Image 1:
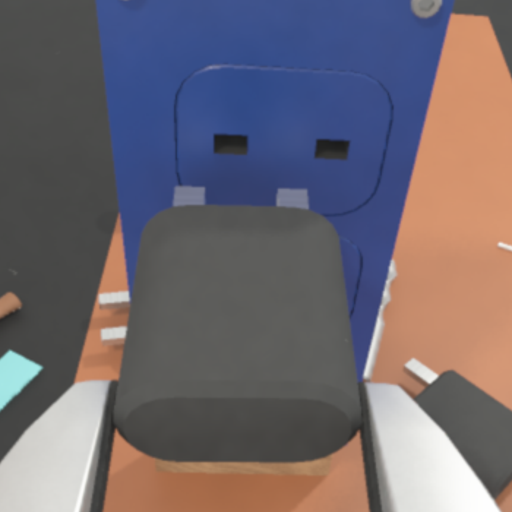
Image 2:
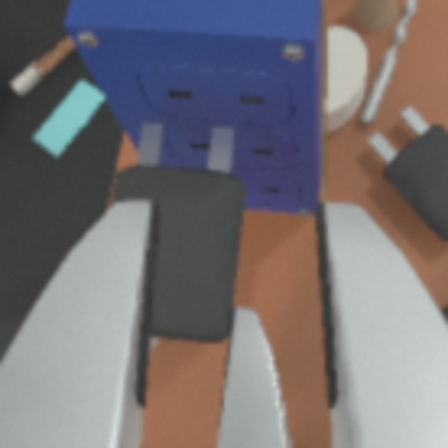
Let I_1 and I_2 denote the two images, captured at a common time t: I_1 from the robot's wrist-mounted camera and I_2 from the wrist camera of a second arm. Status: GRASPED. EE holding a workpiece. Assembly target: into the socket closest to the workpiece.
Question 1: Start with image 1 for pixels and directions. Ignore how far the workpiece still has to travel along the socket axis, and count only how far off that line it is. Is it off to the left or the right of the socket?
left

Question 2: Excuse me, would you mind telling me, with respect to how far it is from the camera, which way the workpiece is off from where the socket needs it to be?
Too far from the camera
